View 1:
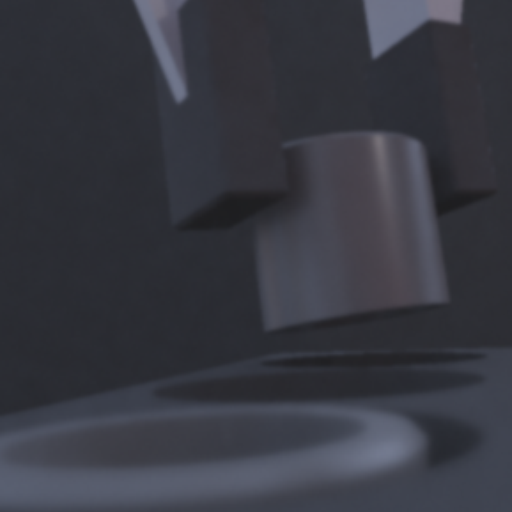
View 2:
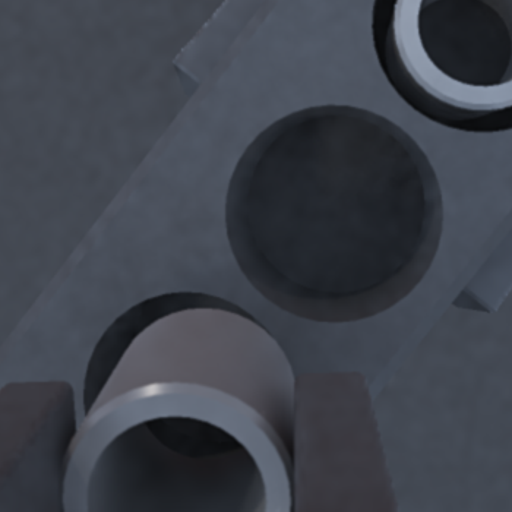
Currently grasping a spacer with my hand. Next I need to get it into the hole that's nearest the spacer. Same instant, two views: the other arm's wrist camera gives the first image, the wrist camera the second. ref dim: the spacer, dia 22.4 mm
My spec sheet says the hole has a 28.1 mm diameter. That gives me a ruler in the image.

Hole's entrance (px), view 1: (375, 358)
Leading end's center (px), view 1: (359, 318)
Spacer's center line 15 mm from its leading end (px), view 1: (342, 198)
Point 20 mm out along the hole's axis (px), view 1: (374, 201)
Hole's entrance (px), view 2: (187, 398)
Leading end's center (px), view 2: (205, 396)
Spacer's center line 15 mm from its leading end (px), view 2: (185, 467)
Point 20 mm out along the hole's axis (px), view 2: (139, 469)
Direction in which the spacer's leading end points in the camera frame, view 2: [0.00, -0.12, 0.99]
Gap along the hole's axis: 5.1 mm
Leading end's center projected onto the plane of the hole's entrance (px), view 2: (213, 382)
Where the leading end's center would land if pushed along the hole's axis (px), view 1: (359, 361)
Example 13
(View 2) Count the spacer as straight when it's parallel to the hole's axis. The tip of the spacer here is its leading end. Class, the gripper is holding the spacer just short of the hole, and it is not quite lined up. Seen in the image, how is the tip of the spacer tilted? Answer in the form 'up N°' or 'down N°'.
up 7°
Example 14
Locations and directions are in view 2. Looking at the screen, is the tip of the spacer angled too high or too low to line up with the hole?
Too high
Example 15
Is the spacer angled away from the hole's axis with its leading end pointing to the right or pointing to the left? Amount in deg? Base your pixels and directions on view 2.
5° left
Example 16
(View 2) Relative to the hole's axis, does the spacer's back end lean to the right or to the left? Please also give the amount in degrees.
5° right
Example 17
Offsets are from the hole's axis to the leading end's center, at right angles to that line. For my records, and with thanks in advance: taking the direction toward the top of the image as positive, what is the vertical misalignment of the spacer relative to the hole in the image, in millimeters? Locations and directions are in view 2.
+2.3 mm
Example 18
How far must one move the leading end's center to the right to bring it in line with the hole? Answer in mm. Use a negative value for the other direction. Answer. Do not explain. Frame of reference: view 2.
-3.5
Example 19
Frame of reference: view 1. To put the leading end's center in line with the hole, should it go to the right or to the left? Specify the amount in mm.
1.9 mm right
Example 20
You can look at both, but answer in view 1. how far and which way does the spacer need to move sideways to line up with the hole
1.9 mm right
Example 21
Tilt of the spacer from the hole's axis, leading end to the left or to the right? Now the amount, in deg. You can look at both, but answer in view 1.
8° right
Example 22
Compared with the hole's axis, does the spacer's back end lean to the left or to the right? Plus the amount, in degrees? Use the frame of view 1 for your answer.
8° left
